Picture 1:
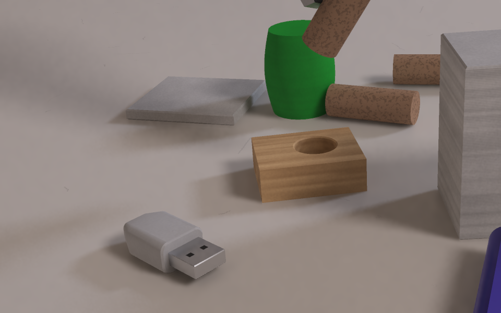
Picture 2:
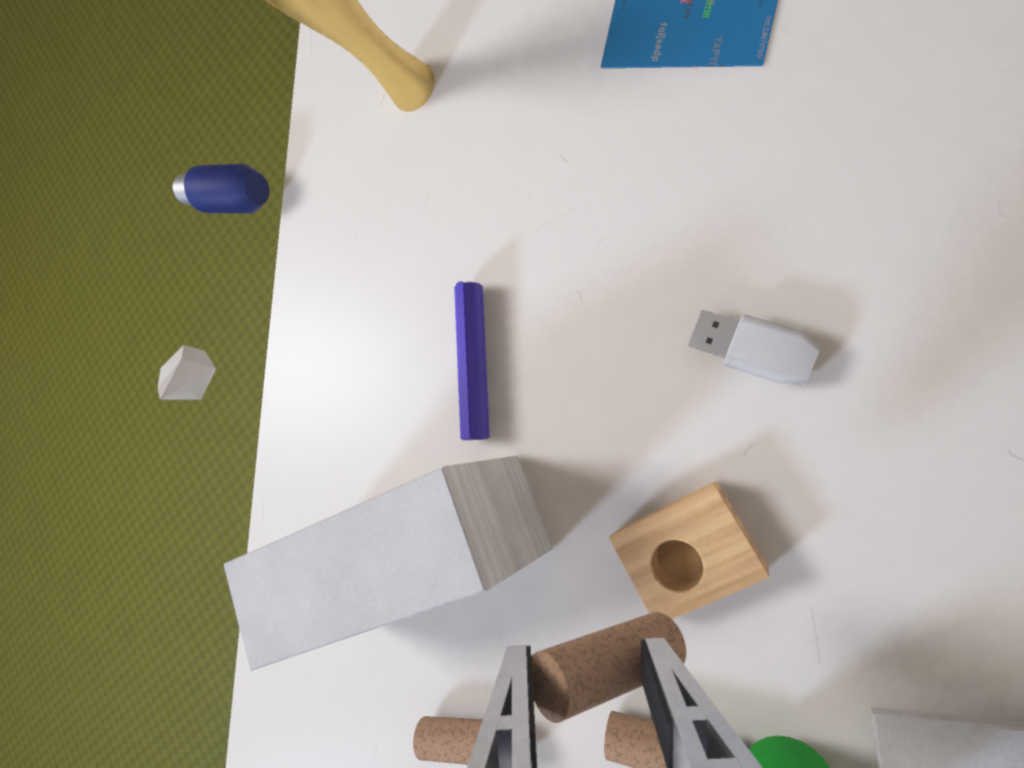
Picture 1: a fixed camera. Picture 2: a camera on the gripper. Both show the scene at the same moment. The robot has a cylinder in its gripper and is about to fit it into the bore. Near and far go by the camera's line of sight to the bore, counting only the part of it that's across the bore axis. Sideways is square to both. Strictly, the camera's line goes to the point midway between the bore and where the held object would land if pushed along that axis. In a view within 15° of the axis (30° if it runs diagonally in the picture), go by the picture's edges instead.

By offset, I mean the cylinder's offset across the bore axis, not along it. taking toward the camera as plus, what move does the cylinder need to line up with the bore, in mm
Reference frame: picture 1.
+10.1 mm
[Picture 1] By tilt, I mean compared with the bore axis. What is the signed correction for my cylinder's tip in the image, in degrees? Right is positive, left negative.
30.4°
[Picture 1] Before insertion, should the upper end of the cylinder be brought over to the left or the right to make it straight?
left
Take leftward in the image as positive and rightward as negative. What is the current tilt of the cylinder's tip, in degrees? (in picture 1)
30.4°
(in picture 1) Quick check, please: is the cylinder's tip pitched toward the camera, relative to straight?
No
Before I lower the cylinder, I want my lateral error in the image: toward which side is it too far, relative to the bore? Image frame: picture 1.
The right.
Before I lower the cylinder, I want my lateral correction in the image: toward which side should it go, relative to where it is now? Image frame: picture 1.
The left.
